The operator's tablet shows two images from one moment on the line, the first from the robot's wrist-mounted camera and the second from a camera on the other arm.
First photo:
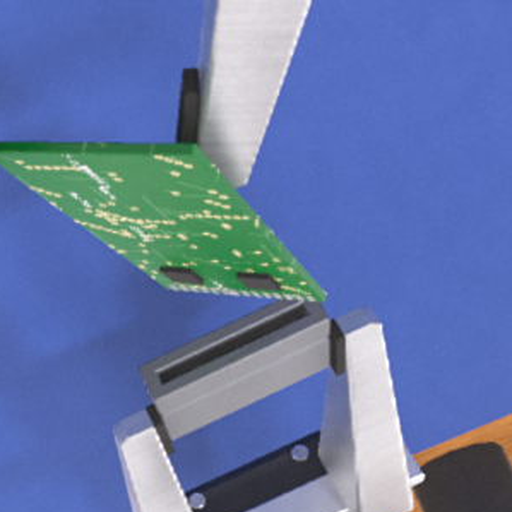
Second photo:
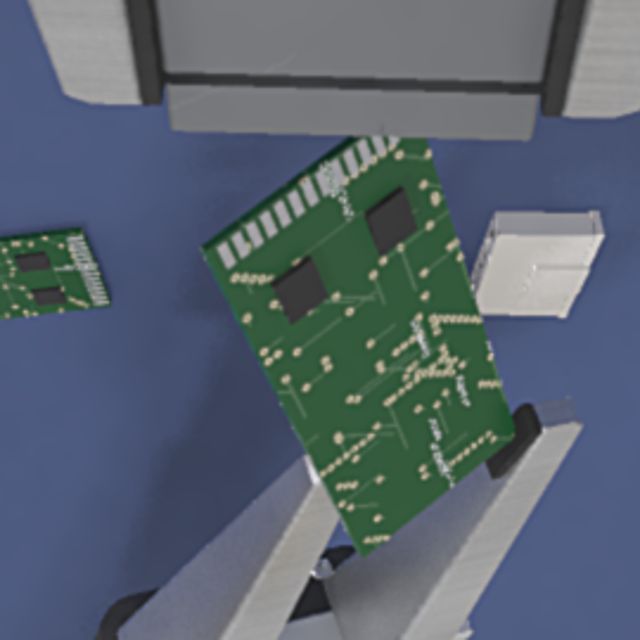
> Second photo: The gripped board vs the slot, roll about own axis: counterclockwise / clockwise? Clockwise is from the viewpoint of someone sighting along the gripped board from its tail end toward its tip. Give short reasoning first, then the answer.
Across its tip, its midline runs from (201, 249) to (410, 95)
Matched to the slot, that would run from (182, 193) to (438, 148)
So it's rolled about 38° clockwise
Answer: Clockwise
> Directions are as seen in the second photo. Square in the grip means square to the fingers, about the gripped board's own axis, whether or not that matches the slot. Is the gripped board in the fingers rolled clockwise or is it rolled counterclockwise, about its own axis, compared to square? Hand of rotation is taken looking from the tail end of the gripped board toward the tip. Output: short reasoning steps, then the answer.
Across its tip, its midline runs from (201, 249) to (410, 95)
Square in the fingers, that would run from (189, 233) to (424, 109)
So it's rolled about 12° clockwise
Answer: Clockwise
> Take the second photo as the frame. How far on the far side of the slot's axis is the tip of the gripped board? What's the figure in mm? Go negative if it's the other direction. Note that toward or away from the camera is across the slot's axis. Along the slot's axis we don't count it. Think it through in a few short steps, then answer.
The second photo: tip at (307, 171), slot at (351, 106)
The first photo: tip at (244, 291), slot at (232, 342)
Let g be the gap along the axis, d the offset away from the second photo's camera, and s the offset to the right in the second photo
s ≈ -4.7 mm
In the second photo it looks 7.2 mm out along the axis: 0.68 g - 0.73 d - 0.02 s = 7.2
In the first photo it looks 8.7 mm out along the axis: 0.43 g + 0.88 d - 0.21 s = 8.7
Solving: g = 13.0 mm, d = 2.4 mm
Answer: 2.4
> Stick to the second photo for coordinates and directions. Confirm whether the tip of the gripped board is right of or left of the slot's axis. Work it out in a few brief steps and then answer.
Tip at (307, 171), slot at (351, 106)
Gap along the axis ≈ 13.0 mm
Pushed straight in, it lands at (306, 89)
Its miss has a component of 45.2 px left
Scale that way ≈ 9.59 px/mm
Offset = 45.2 / 9.59 = 4.7 mm
Answer: Left
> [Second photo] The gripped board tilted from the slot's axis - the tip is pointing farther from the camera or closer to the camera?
Farther
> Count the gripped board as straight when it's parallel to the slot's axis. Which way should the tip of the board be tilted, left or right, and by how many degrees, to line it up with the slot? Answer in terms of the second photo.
Right, 16 degrees
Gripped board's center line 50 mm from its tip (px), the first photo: (139, 198)
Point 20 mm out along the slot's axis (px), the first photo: (222, 295)
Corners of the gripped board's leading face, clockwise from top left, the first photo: (169, 281), (326, 293), (324, 302), (168, 289)
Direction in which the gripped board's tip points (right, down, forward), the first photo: [0.45, 0.15, 0.88]
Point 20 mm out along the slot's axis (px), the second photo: (348, 227)
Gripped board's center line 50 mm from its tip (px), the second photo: (409, 422)
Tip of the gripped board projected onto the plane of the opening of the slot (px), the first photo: (249, 322)
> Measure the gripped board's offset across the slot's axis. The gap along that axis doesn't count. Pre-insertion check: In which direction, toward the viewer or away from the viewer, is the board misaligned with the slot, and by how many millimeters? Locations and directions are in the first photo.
Away from the viewer, 3.5 mm
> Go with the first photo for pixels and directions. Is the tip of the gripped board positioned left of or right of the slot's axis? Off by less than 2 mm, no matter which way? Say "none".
Right
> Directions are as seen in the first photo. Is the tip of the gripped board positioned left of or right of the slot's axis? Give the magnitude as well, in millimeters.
Right, 3.9 mm
